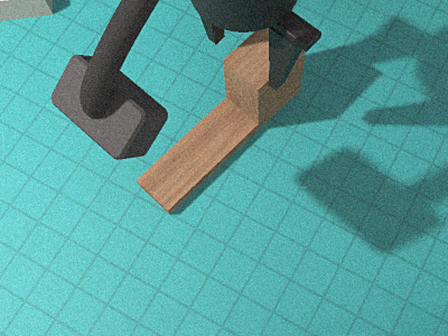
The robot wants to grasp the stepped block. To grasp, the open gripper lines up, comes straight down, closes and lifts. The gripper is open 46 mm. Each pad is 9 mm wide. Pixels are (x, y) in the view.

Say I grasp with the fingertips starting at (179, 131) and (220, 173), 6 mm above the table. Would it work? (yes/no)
yes
